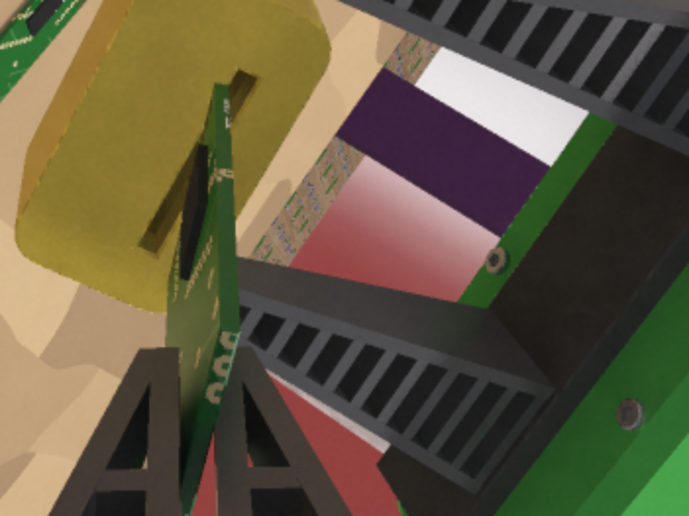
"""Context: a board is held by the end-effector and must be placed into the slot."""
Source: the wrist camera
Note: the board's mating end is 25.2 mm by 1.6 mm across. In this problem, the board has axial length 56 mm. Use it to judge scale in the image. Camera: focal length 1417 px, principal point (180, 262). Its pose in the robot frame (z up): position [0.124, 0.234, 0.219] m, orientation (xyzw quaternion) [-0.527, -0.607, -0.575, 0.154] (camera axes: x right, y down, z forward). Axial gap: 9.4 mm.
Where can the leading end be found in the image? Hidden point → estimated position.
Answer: (197, 185)
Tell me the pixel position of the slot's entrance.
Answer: (196, 166)
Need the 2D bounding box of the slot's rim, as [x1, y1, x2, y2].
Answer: [137, 69, 258, 256]
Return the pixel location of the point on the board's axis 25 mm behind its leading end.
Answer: (196, 286)
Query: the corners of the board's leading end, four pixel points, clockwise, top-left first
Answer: (214, 81), (228, 84), (181, 281), (168, 279)
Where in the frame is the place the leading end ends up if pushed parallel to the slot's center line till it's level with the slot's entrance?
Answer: (193, 152)
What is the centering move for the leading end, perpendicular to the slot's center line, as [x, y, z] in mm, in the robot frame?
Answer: [1.5, 0.5, 0.8]
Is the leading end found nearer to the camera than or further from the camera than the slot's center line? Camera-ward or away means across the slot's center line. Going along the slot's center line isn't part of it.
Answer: nearer
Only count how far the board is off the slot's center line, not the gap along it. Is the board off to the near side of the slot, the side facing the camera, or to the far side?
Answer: near
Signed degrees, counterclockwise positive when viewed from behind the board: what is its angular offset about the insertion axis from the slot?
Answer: +16
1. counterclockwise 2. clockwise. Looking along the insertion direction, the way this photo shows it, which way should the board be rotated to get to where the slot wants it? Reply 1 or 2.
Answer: 2
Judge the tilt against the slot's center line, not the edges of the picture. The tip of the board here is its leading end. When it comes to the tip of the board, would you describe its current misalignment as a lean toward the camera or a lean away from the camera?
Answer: Away
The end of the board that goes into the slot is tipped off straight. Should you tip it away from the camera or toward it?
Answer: toward
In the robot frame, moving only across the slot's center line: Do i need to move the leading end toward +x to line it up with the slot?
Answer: yes
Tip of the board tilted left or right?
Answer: Right
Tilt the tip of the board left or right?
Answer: Left
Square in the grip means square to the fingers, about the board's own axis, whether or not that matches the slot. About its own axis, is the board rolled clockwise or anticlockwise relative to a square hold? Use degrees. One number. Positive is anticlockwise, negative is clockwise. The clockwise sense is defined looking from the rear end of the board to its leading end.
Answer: -13
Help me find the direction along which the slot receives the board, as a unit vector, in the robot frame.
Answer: [0.00, 0.84, -0.54]
